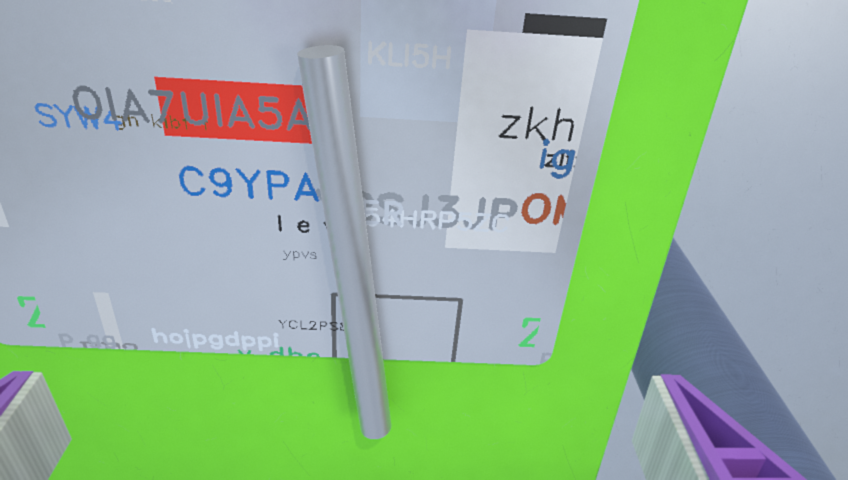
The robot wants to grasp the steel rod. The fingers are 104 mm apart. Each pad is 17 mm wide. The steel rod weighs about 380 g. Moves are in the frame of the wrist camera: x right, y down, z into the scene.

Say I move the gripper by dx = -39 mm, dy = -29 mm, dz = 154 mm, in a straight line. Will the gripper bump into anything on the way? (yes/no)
no

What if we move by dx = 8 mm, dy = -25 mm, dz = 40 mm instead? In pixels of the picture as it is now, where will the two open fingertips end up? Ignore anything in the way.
(190, 259) and (614, 263)

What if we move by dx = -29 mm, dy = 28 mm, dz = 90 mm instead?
(139, 415) and (455, 416)

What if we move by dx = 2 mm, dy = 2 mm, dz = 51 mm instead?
(183, 358) and (577, 361)

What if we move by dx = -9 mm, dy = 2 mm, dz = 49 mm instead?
(140, 363) and (540, 365)

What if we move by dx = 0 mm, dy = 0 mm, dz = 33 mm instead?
(145, 366) and (590, 369)
